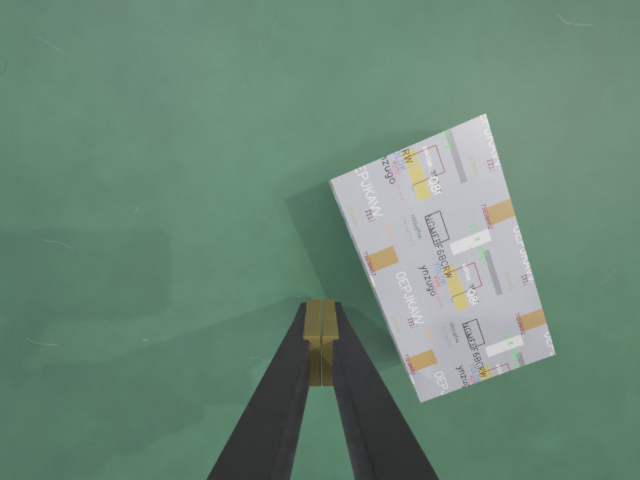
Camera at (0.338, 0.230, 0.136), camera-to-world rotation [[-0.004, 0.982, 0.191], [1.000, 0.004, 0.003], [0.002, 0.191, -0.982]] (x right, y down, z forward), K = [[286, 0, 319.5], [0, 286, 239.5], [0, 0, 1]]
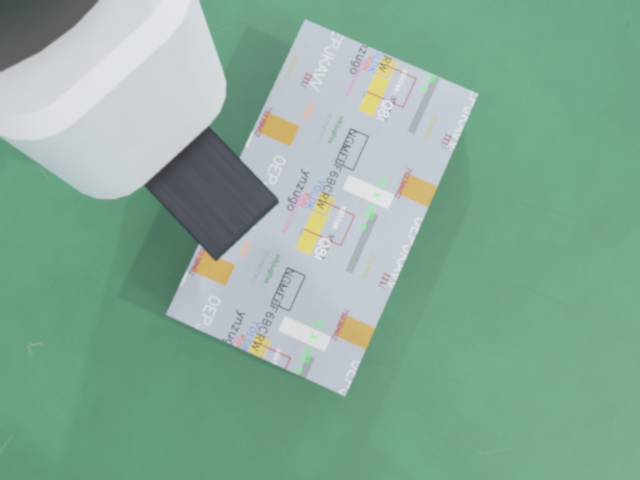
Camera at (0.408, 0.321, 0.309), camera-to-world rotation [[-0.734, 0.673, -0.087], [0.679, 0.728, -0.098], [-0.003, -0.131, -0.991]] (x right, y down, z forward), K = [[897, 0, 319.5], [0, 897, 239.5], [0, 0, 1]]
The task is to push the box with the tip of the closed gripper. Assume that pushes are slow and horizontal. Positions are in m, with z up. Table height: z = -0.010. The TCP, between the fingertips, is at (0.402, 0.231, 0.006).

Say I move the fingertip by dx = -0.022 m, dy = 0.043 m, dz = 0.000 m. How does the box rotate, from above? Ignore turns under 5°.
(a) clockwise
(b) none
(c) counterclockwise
b

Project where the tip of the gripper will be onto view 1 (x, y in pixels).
(411, 275)

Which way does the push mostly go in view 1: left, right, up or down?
right
